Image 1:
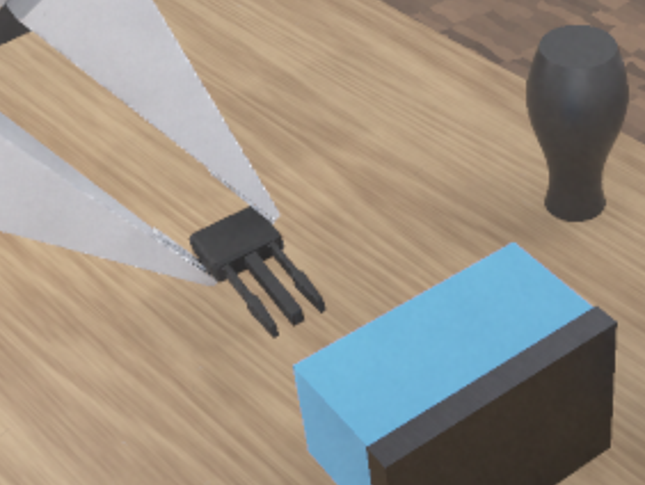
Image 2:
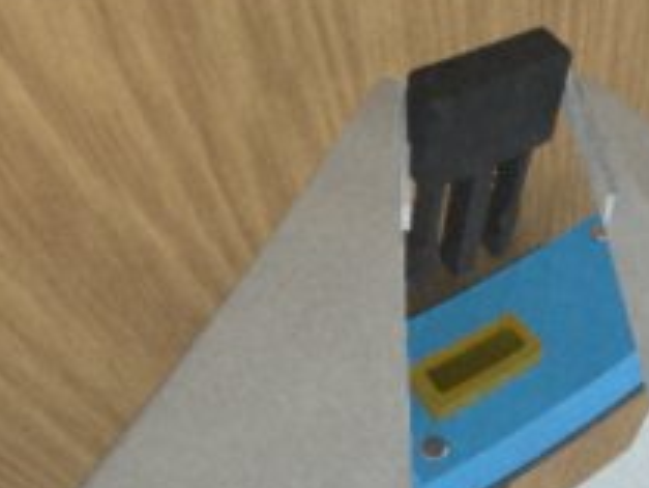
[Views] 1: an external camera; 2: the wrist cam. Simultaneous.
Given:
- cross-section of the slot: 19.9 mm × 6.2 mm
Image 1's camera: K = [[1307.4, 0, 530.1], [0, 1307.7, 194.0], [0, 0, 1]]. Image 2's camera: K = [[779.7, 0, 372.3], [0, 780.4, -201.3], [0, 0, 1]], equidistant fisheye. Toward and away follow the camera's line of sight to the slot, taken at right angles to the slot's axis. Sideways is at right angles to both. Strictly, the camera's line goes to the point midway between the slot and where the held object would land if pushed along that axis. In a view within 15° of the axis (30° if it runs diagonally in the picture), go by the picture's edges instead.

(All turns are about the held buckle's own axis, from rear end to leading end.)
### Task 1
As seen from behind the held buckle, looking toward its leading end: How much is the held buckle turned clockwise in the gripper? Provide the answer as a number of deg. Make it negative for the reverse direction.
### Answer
-28
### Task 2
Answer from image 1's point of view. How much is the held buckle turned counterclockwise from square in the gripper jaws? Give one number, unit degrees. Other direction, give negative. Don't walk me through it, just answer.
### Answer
-28
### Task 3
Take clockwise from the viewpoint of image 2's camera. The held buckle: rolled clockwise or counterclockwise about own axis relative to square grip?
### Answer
counterclockwise
